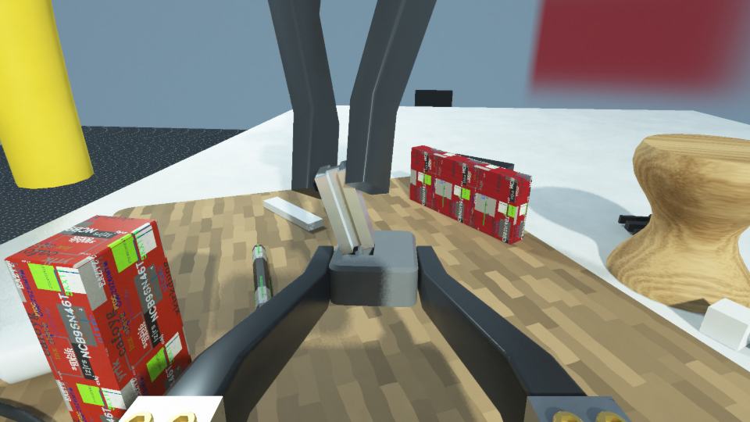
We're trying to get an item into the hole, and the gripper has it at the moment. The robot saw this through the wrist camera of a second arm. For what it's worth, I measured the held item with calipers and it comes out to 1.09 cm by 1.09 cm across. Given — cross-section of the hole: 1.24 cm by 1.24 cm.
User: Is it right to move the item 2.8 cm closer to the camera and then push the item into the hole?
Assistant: No. That move goes the wrong way. Swing the item's back end 16.0 degrees right and 3.9 degrees farther from the camera, pivoting on its tip. Twist it 2.7 degrees clockwise, as seen from its back end. Shift the item 2.8 cm farther from the camera. Then guide it straight in.
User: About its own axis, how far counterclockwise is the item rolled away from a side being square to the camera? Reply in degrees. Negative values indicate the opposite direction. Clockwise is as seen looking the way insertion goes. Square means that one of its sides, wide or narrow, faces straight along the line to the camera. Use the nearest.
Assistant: -10.8
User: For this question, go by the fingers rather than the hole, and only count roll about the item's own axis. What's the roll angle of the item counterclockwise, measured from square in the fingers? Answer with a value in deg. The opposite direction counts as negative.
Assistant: 26.2
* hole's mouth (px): (359, 248)
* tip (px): (359, 244)
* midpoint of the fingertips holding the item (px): (339, 191)
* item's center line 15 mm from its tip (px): (345, 204)
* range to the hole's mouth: 16.3 cm
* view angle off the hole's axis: 66.6 degrees
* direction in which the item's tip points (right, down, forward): [0.27, 0.89, 0.37]
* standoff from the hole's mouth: 1.4 cm
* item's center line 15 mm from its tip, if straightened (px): (358, 201)
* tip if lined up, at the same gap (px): (358, 217)
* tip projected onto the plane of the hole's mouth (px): (359, 280)
